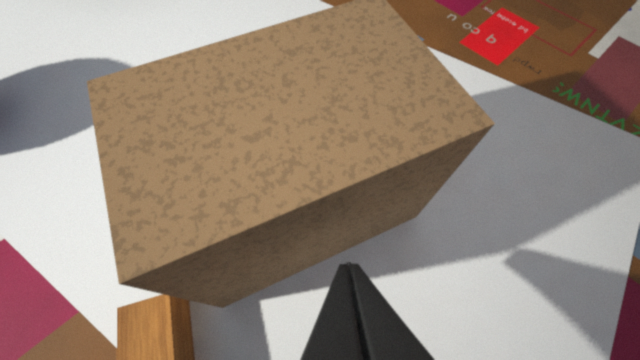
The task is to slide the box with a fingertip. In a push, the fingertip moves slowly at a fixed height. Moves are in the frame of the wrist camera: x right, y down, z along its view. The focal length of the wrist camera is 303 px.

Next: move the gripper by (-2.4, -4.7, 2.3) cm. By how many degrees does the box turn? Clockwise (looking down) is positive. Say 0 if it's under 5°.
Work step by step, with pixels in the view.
The push goes from (348, 270) to (287, 144).
In the view, it goes mostly up.
The center of mass is at (293, 166). Projected to the push's height, it's at (291, 154).
The push's line passes through the center of mass.
Pushing up, through the center of mass, slides it with almost no turn.
Answer: 0

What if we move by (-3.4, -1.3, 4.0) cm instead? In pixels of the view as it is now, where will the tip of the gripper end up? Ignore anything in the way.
(270, 217)

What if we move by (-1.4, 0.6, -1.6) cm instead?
(306, 306)

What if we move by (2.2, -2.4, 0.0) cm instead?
(411, 200)

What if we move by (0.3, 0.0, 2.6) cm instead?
(350, 252)
